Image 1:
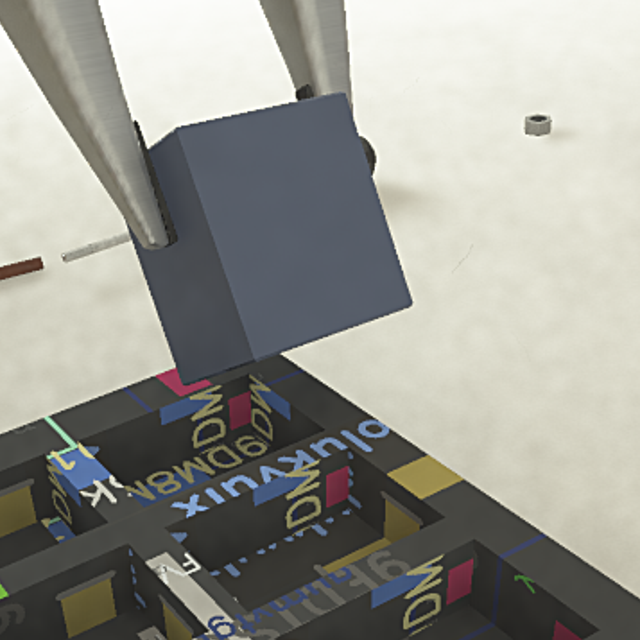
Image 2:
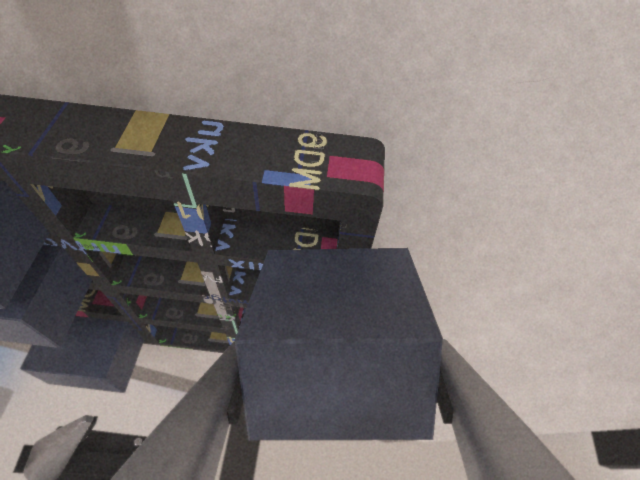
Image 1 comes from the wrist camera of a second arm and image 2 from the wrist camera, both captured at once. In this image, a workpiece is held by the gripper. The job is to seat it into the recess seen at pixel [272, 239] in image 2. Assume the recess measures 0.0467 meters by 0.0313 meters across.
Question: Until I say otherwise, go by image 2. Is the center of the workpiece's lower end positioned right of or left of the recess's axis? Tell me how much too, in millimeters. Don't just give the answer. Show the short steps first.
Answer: Leading end at [338, 288], recess at [272, 239]
Gap along the axis ≈ 14.8 mm
Pushed straight in, it lands at [342, 251]
Its miss has a component of 70.9 px right
Scale that way ≈ 2.8 px/mm
Offset = 70.9 / 2.8 = 25.3 mm
=> Right, 25.3 mm
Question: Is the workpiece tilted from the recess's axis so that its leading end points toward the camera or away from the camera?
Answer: Away
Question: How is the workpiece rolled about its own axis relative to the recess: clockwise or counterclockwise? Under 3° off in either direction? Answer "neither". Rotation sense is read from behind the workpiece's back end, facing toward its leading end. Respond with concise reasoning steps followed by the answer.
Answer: Across its leading end, its midline runs from [274, 289] to [403, 287]
Matched to the recess, that would run from [274, 281] to [402, 294]
So it's rolled about 7° counterclockwise
=> Counterclockwise
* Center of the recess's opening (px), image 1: [200, 435]
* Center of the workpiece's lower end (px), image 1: [297, 347]
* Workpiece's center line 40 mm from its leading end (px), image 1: [239, 173]
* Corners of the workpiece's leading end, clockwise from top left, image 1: [186, 386], [332, 334], [410, 307], [256, 361]
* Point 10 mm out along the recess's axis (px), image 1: [196, 397]
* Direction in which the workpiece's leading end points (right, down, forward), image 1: [0.33, 0.94, 0.10]
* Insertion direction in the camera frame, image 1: [0.09, 0.79, 0.61]
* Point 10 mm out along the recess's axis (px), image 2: [267, 263]
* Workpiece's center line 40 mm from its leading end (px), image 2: [338, 367]
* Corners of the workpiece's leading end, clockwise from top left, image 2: [270, 251], [405, 248], [402, 323], [277, 324]
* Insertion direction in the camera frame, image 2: [0.10, -0.82, 0.56]
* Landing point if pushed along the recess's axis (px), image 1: [299, 403]
